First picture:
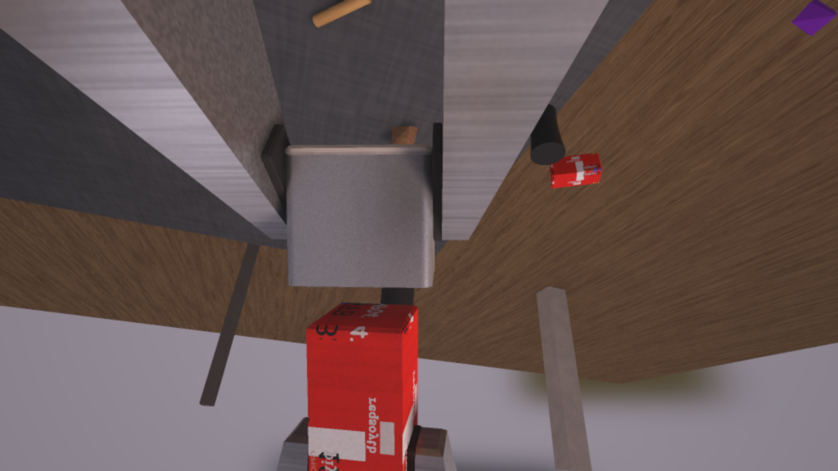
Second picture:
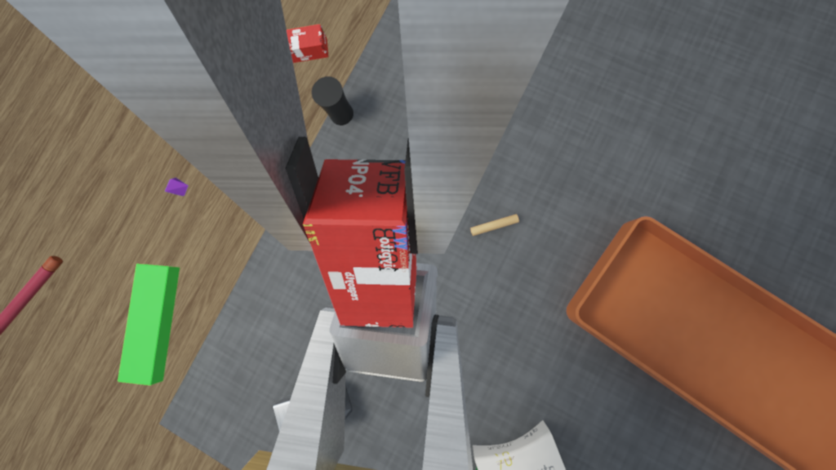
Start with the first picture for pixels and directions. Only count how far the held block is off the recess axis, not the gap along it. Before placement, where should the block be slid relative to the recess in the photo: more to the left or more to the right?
It should be slid more to the right.
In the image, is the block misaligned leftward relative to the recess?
Yes
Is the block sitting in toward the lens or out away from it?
in
